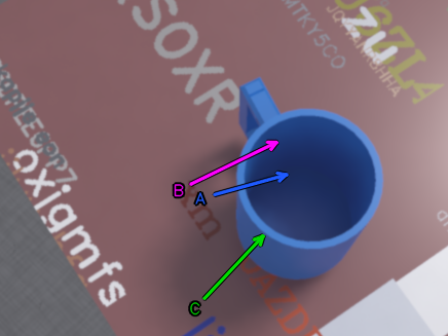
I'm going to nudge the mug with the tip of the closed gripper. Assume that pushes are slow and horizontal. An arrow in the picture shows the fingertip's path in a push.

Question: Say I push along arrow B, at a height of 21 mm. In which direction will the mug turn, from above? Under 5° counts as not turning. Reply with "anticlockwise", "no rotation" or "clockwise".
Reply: clockwise
